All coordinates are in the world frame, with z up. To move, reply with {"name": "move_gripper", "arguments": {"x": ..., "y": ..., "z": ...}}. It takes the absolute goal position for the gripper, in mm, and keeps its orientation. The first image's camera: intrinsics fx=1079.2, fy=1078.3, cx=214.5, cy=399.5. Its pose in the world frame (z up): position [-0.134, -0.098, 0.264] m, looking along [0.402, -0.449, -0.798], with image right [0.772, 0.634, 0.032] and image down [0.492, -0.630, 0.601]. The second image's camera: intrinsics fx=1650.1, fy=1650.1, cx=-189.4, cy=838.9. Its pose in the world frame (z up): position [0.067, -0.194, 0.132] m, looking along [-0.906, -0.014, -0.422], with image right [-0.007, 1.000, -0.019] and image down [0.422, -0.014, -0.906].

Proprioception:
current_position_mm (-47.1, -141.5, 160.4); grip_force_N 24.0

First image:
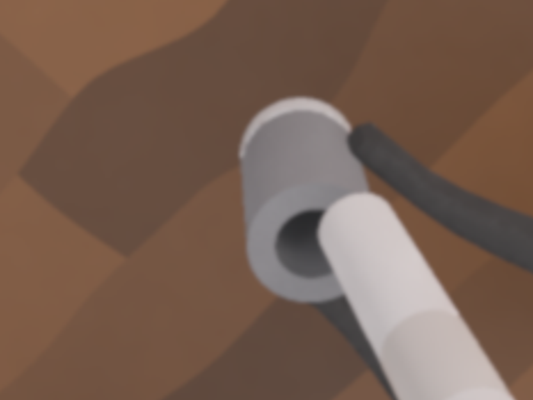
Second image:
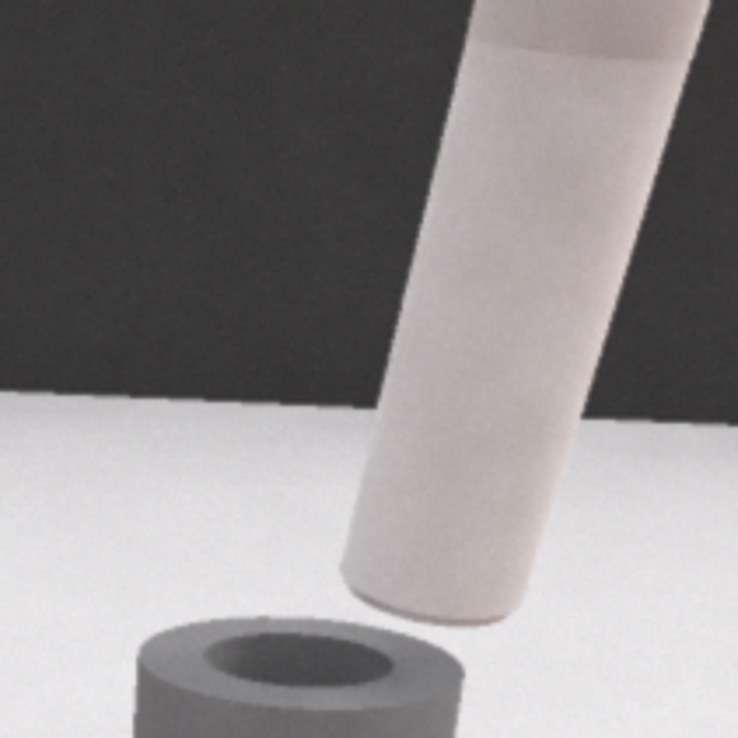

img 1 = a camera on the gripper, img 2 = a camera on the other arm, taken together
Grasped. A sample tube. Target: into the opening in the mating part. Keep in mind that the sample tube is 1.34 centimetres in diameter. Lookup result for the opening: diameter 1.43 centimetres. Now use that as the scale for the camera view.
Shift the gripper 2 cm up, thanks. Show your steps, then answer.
Now at (-47.1, -141.5, 160.4)
Move by (0.0, 0.0, 20.0)
x: -47.1 + 0.0 = -47.1
y: -141.5 + 0.0 = -141.5
z: 160.4 + 20.0 = 180.4
So: {"name": "move_gripper", "arguments": {"x": -47.1, "y": -141.5, "z": 180.4}}
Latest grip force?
24.0 N
